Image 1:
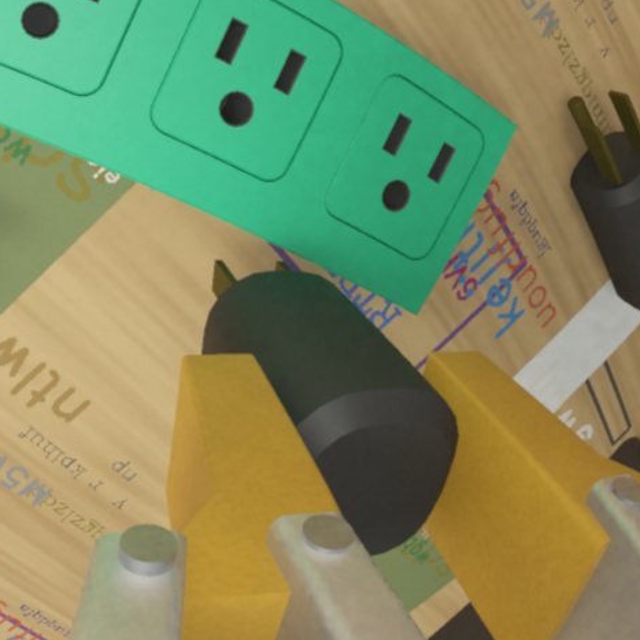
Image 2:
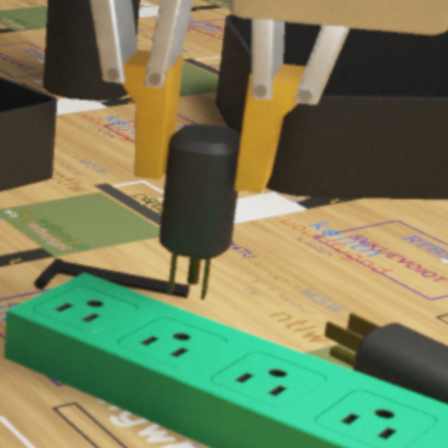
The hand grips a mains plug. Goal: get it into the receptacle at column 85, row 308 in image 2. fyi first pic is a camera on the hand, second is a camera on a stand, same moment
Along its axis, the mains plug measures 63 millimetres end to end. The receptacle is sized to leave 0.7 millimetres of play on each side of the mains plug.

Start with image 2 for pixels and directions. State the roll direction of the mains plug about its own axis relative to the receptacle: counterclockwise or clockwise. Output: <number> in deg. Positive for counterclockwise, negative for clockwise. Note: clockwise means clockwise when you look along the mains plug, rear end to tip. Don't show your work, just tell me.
22.5
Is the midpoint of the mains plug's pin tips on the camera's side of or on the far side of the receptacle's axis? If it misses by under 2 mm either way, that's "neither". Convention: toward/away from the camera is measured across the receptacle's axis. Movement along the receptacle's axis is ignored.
Far side
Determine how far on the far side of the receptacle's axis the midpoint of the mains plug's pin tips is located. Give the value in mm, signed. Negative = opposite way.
20.8
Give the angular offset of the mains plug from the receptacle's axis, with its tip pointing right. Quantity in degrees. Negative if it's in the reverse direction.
0.0
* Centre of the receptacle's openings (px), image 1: (409, 170)
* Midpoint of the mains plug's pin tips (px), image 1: (244, 298)
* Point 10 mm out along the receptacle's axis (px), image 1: (433, 183)
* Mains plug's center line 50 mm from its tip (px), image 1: (337, 439)
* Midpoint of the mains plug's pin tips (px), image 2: (189, 289)
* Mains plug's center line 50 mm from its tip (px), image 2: (203, 166)
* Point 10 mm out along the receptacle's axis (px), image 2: (87, 284)
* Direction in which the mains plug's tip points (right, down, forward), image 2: [0.00, 0.89, 0.46]
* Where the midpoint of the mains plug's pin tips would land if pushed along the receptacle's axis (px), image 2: (189, 294)
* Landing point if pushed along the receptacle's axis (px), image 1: (241, 294)
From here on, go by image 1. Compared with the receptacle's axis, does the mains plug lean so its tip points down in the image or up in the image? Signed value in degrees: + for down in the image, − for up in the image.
0.0
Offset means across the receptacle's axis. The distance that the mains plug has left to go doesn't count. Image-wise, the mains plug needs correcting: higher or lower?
Higher
